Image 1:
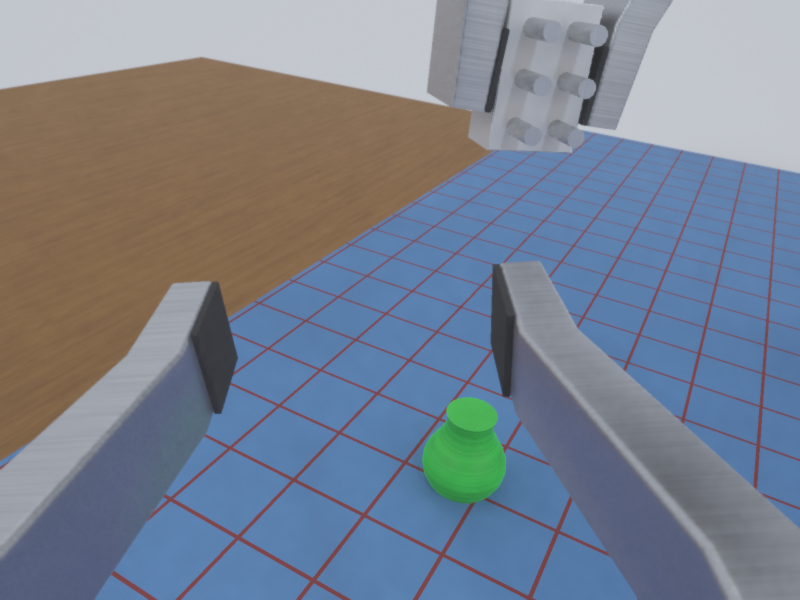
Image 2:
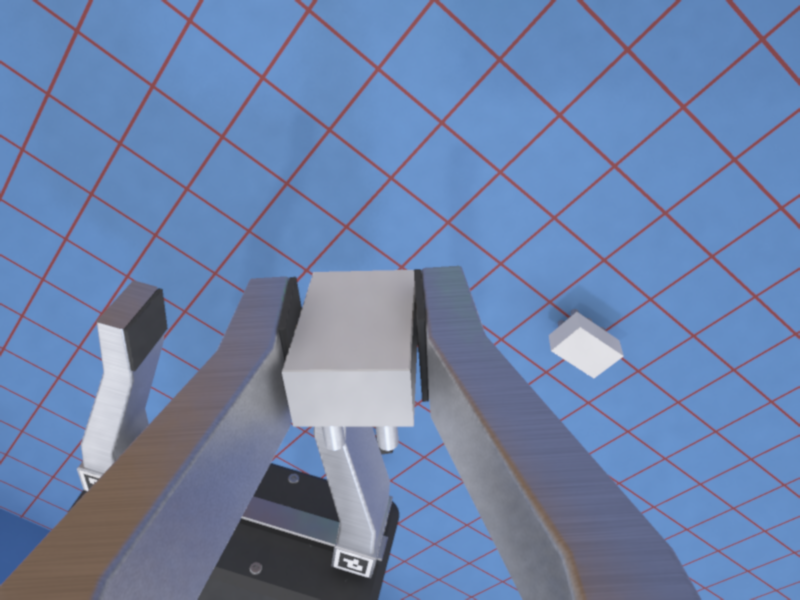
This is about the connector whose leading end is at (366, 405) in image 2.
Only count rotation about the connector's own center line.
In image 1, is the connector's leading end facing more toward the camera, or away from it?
Toward

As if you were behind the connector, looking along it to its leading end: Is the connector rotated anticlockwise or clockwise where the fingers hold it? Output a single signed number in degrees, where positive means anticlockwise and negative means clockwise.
-4.3

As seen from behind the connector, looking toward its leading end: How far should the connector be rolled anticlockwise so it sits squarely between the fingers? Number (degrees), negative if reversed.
4.3

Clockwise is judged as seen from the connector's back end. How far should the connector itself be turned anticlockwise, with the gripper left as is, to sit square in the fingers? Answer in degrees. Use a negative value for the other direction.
4.3

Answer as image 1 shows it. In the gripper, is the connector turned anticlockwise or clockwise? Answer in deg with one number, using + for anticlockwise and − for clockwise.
4.3
